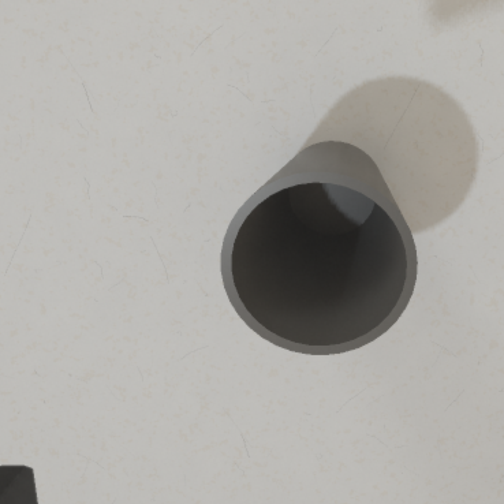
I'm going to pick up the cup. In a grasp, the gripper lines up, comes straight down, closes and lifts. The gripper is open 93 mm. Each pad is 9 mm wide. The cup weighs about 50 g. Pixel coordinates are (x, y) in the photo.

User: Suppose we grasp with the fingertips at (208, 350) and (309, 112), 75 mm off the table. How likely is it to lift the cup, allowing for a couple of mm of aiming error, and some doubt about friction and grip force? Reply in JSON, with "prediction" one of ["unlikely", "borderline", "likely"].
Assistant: {"prediction": "borderline"}
